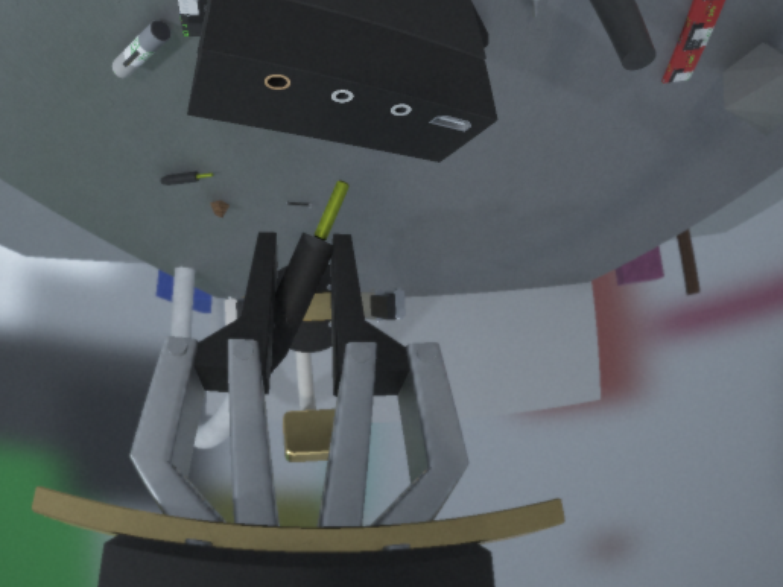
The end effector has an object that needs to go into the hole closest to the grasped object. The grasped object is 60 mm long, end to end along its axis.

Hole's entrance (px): [342, 96]
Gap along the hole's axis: 30.6 mm
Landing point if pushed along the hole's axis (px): [342, 94]
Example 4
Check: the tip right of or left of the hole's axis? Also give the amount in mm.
Right, 0.1 mm
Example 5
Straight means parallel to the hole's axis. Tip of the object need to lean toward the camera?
No
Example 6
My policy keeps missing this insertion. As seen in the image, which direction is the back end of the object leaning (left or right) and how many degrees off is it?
Left, 23.7 degrees
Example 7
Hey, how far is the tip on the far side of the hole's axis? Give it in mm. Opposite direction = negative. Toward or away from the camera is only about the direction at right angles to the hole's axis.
-1.3
